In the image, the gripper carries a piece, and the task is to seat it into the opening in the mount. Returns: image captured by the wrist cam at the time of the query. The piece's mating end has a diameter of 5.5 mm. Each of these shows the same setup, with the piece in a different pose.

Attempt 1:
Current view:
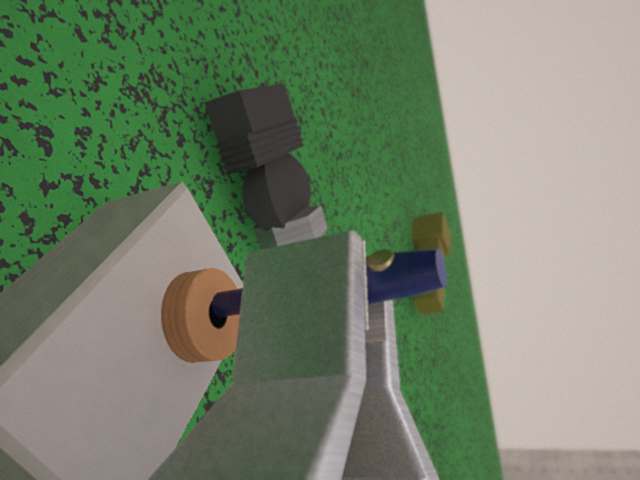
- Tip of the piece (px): (219, 304)

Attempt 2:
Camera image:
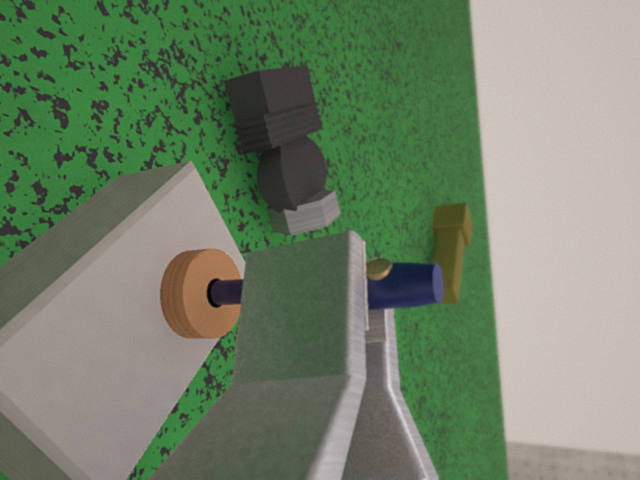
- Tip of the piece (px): (219, 292)

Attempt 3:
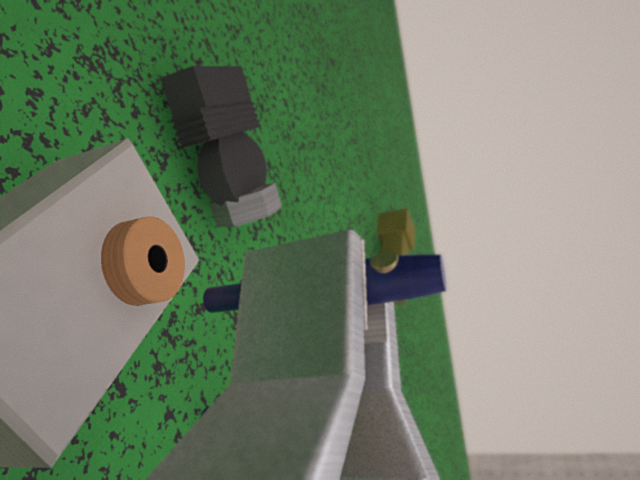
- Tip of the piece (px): (209, 300)

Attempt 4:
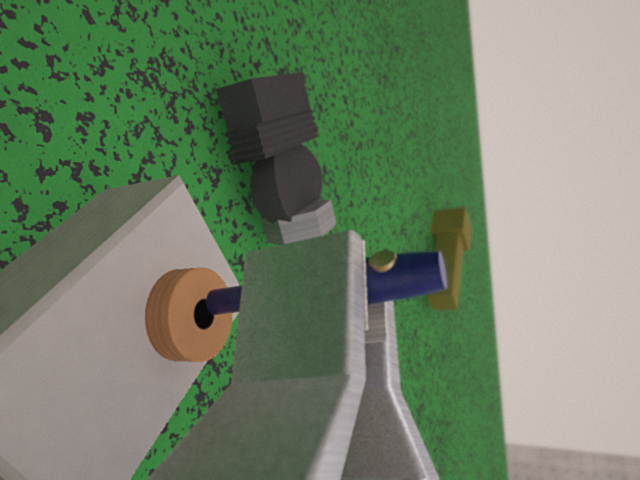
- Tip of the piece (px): (213, 302)

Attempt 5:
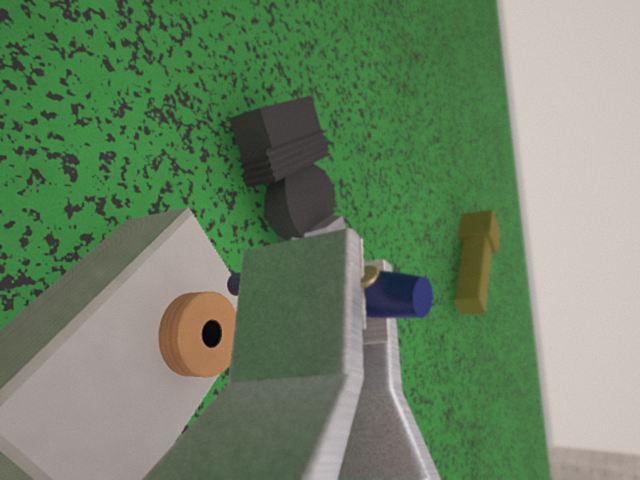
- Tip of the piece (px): (235, 284)

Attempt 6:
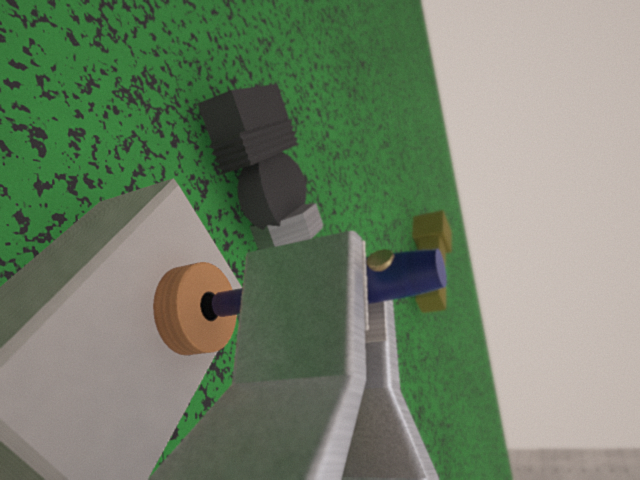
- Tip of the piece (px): (219, 304)

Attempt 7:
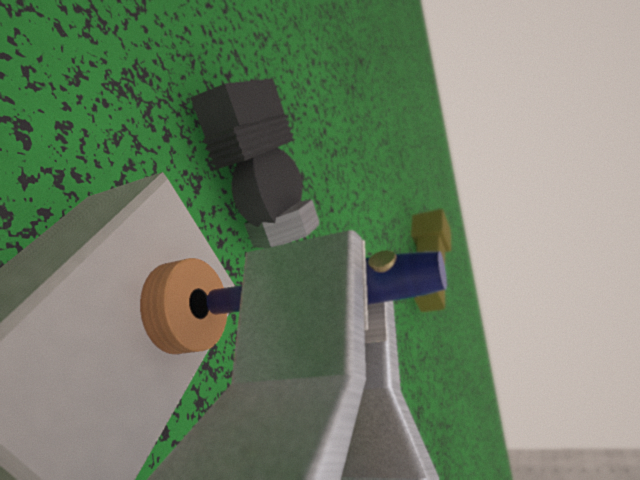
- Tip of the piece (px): (214, 302)

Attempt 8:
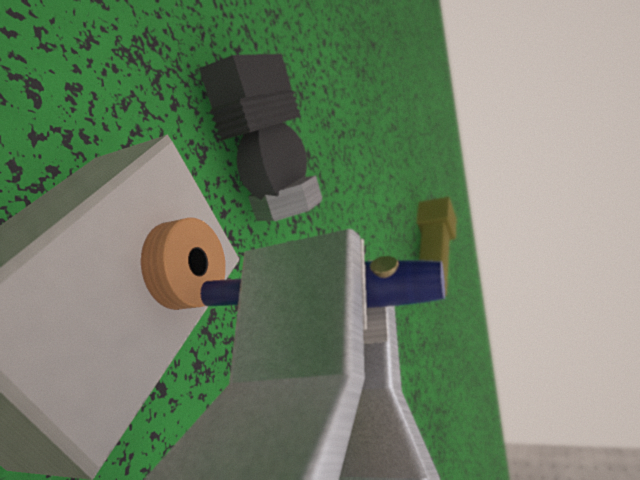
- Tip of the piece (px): (207, 293)
